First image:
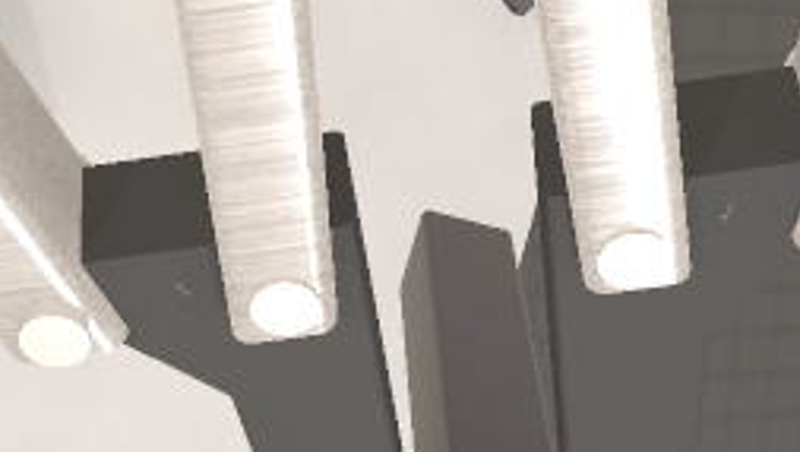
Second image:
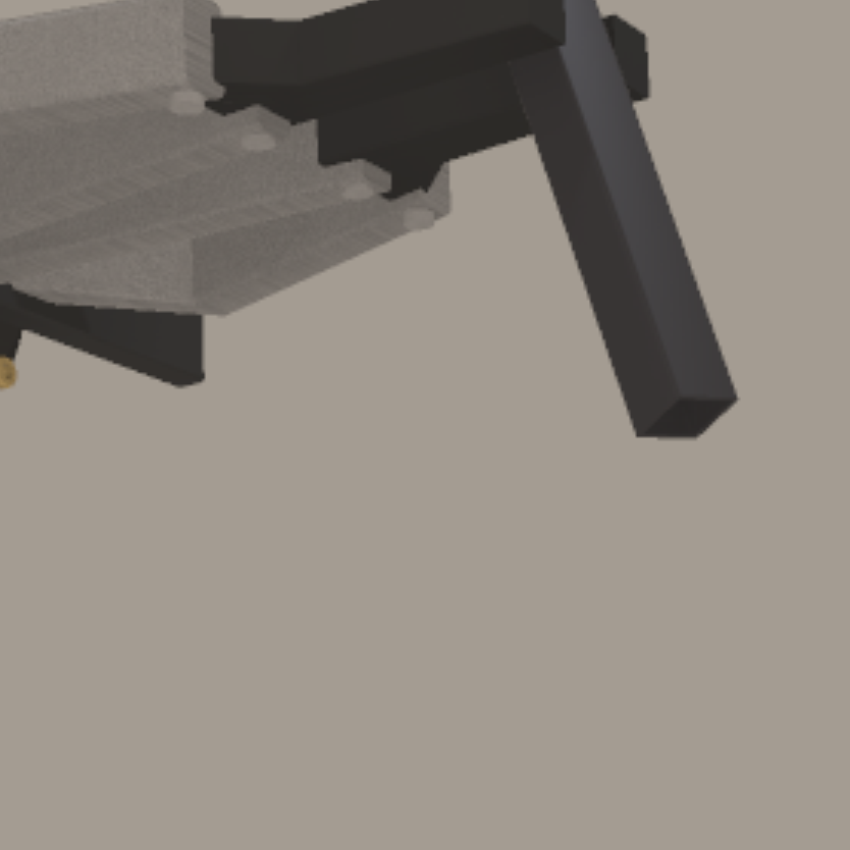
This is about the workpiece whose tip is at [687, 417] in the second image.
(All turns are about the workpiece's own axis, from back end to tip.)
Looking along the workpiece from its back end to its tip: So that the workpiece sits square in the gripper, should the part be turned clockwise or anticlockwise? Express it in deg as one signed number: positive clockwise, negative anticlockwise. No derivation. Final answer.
-24
